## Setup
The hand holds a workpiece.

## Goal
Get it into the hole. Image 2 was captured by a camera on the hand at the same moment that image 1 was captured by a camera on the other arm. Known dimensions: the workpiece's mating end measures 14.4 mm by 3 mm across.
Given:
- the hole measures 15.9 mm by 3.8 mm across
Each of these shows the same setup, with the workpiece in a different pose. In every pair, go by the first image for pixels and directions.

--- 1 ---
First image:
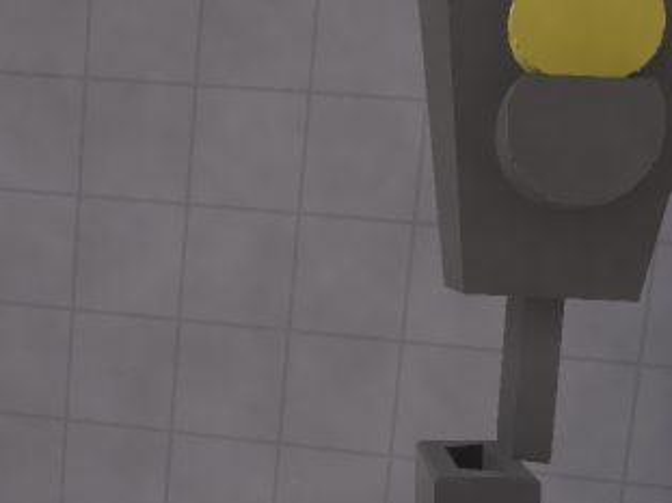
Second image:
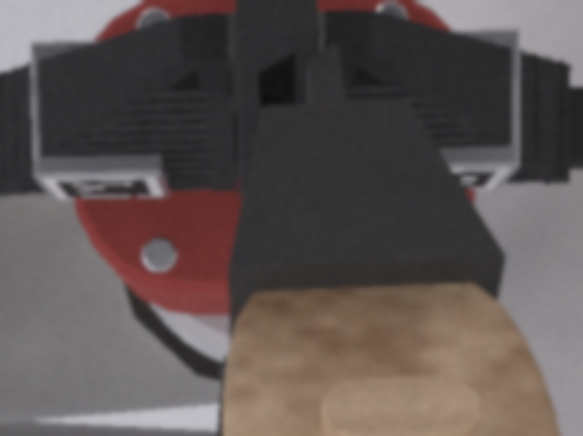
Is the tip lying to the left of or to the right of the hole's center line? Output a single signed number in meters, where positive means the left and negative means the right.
-0.004
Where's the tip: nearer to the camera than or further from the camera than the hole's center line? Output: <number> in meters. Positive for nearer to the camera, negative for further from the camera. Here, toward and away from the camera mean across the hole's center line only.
-0.003
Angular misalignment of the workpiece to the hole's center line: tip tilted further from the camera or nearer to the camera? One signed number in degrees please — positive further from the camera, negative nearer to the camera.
0

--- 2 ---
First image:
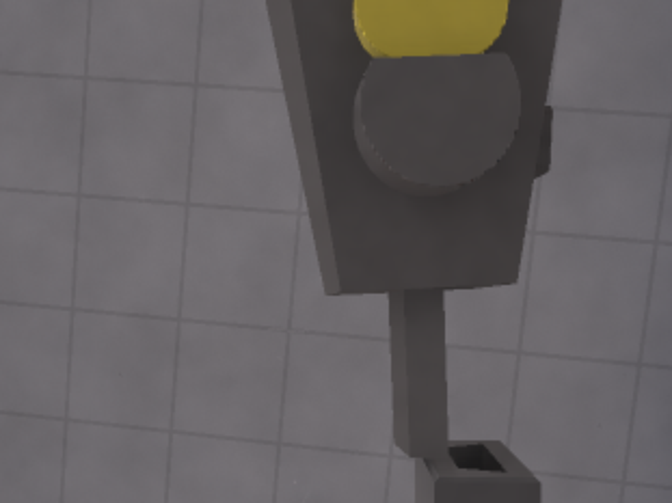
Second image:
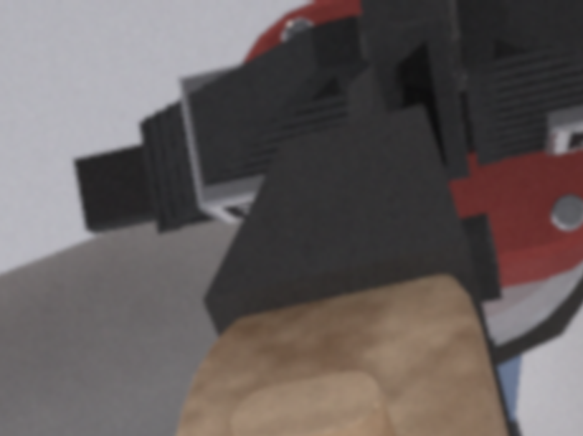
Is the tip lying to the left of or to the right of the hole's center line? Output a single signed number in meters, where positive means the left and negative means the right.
0.005
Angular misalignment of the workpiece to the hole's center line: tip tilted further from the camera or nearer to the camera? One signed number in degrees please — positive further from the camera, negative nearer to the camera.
-2

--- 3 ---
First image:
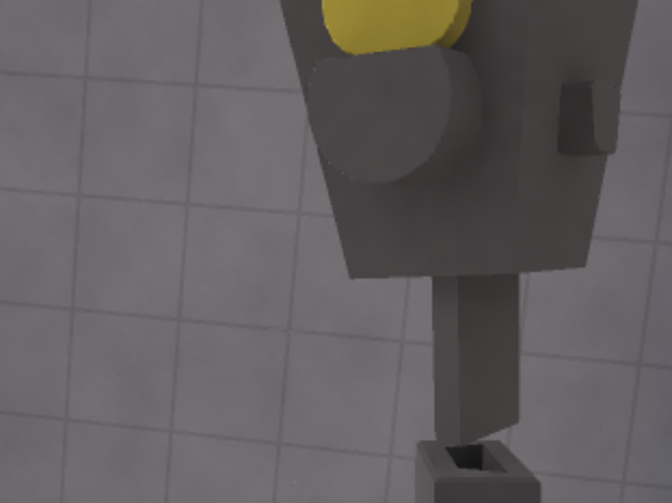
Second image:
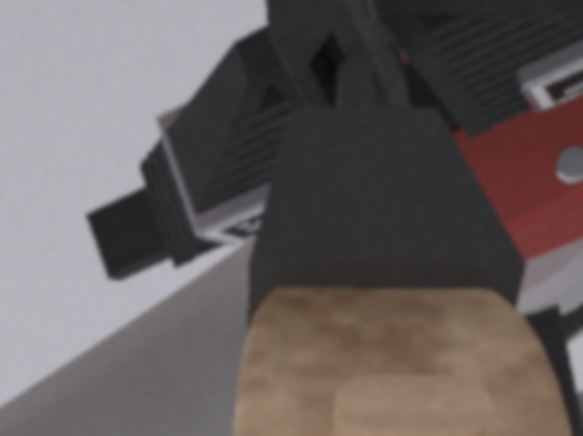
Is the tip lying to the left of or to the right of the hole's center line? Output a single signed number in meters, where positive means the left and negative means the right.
0.000
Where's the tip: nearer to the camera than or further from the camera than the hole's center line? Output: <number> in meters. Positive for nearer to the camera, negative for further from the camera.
0.000
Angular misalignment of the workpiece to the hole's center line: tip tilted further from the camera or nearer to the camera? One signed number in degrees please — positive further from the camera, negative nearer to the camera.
0
